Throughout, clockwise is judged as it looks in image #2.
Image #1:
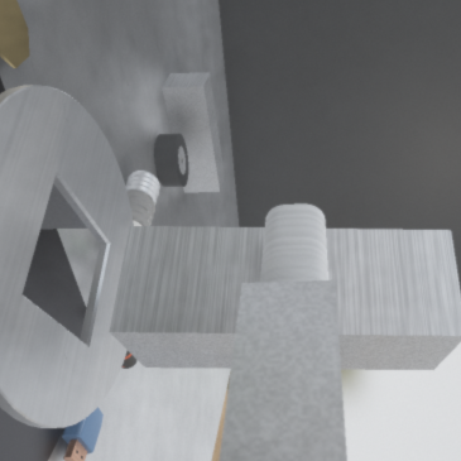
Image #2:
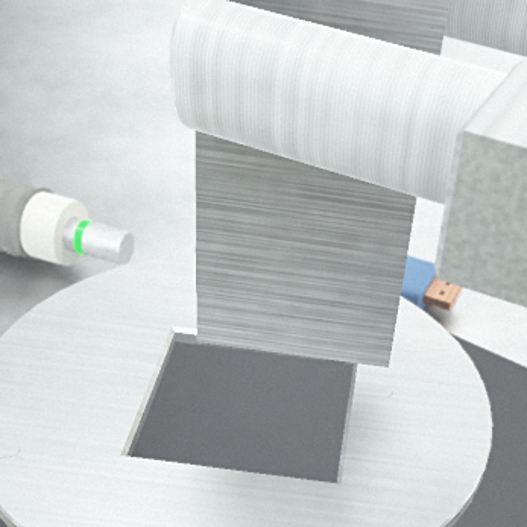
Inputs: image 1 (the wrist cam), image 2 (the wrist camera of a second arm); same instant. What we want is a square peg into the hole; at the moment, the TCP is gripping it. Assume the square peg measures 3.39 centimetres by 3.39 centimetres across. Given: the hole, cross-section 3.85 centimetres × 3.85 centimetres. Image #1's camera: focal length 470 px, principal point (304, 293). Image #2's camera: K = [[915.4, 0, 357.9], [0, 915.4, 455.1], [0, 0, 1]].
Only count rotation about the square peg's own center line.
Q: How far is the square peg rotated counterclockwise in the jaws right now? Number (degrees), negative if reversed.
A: 19
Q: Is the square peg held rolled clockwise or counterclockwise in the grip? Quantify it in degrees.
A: Counterclockwise, 19°
